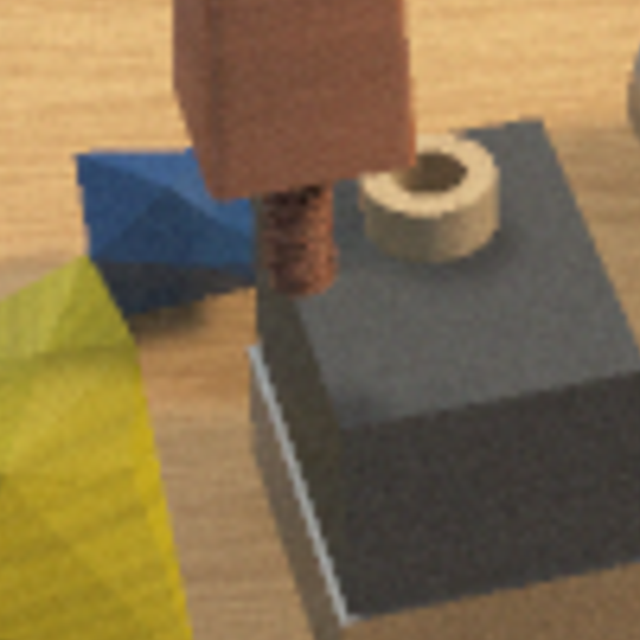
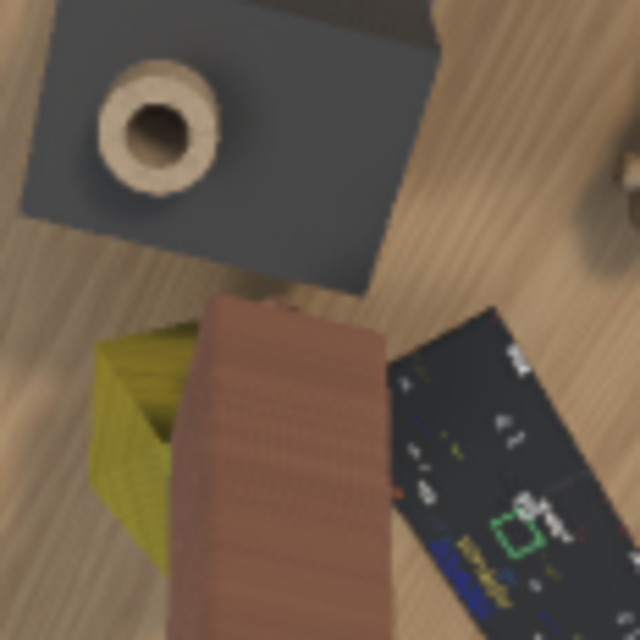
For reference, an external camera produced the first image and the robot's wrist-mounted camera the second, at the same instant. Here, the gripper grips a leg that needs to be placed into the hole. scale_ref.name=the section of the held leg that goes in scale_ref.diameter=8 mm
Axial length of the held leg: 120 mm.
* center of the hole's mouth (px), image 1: (428, 173)
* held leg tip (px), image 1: (301, 277)
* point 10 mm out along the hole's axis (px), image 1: (426, 106)
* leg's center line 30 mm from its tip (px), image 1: (292, 68)
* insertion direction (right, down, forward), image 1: [-0.07, 0.86, 0.51]
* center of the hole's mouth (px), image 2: (157, 136)
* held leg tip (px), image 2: (275, 321)
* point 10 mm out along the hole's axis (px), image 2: (153, 162)
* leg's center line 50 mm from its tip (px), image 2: (276, 502)
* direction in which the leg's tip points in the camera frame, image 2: [0.02, -0.59, 0.81]
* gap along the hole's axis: 5 mm
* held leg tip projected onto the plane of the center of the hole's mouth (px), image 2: (275, 306)
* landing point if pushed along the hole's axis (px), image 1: (303, 312)

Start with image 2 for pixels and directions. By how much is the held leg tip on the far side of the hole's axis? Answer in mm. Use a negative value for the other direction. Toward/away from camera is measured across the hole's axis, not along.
23

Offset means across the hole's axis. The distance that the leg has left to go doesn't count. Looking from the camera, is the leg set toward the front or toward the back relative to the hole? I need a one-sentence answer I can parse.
It is set toward the back.

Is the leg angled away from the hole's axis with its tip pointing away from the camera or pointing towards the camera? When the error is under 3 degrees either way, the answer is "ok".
ok
